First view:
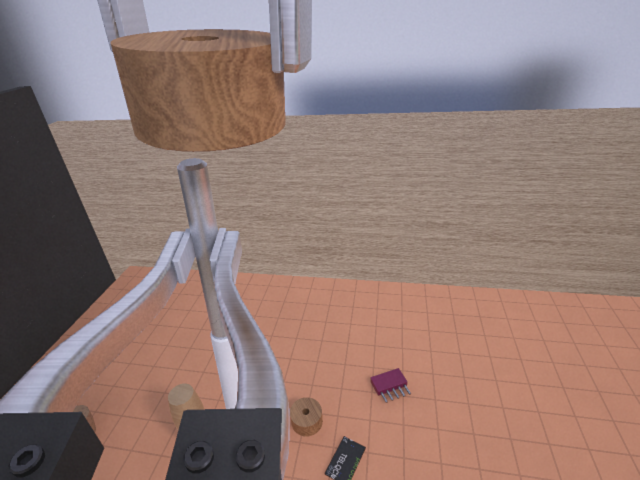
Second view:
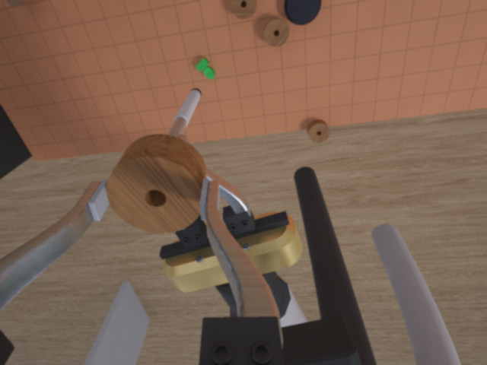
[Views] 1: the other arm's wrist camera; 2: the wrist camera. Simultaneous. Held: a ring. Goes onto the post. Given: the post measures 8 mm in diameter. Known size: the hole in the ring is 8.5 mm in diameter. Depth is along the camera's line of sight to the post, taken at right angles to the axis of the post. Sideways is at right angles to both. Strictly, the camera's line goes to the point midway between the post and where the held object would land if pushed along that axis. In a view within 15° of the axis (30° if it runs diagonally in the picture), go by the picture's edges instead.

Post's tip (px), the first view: (191, 161)
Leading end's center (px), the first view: (212, 124)
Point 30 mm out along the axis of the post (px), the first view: (167, 35)
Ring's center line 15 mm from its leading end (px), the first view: (203, 61)
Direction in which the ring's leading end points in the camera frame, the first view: [0.00, 0.82, 0.57]
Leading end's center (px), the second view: (164, 172)
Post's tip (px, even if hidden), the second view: (157, 167)
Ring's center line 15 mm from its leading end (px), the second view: (158, 191)
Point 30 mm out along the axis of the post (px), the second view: (138, 203)
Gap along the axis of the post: 9.7 mm
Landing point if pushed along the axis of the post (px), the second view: (169, 162)
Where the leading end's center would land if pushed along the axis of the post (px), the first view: (217, 160)
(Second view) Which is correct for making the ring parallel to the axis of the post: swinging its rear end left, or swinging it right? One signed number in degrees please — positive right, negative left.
-3.0
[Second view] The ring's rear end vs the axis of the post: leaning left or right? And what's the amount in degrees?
Right, 3.0 degrees
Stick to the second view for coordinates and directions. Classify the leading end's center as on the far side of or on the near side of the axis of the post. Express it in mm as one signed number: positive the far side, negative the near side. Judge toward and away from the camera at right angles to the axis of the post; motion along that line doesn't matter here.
-5.7
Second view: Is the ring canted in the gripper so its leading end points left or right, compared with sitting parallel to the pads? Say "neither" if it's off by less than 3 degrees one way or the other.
neither
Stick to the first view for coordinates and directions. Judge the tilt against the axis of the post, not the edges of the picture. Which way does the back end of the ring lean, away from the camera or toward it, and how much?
Toward the camera, 3.1 degrees.
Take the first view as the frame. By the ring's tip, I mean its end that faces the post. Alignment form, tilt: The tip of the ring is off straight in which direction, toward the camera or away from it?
The tip is off straight by 3.1° away from the camera.
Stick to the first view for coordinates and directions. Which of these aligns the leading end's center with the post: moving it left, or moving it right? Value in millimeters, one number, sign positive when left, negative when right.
6.9
